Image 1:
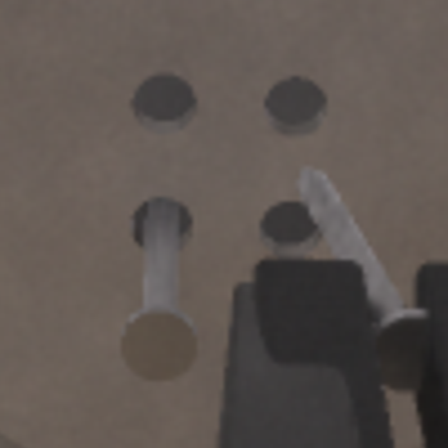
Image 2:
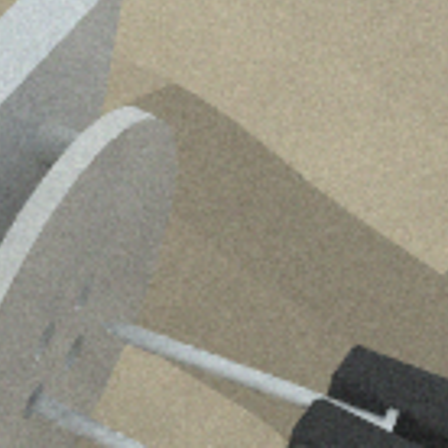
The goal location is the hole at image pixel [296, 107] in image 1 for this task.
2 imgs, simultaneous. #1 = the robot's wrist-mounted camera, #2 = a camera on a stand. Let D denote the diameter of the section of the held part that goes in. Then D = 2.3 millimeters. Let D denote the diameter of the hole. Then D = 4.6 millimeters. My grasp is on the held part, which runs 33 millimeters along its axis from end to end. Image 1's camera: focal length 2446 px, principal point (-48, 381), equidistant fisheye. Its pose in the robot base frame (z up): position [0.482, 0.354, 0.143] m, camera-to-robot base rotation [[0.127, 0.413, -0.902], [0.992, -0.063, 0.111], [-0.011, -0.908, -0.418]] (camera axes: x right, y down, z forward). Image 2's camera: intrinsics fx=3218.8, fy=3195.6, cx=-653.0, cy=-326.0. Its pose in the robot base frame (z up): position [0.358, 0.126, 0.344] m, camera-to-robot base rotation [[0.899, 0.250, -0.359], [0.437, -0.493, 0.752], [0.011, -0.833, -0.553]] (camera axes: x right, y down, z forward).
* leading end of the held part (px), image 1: (303, 169)
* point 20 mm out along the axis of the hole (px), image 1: (309, 205)
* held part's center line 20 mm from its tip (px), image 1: (365, 274)
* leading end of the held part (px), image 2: (100, 323)
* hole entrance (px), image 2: (85, 292)
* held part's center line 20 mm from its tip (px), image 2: (276, 388)
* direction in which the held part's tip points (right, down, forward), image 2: [-0.87, -0.28, 0.41]
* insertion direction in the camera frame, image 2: [-0.79, -0.35, 0.51]
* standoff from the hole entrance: 2 mm
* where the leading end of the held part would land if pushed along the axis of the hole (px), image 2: (83, 315)
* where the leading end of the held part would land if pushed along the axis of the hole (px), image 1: (302, 159)
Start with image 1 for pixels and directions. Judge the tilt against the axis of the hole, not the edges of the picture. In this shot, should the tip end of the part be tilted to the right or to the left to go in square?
It should be tilted to the right.
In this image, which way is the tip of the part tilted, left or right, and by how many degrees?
Left, 8.6 degrees
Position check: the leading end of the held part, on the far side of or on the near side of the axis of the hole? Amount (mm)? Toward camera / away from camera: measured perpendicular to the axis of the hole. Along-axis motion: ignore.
4 mm to the far side
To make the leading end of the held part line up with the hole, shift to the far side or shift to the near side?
near side
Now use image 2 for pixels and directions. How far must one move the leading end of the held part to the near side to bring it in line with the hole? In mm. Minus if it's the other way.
+3
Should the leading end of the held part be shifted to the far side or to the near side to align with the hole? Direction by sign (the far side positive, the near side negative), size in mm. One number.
-3
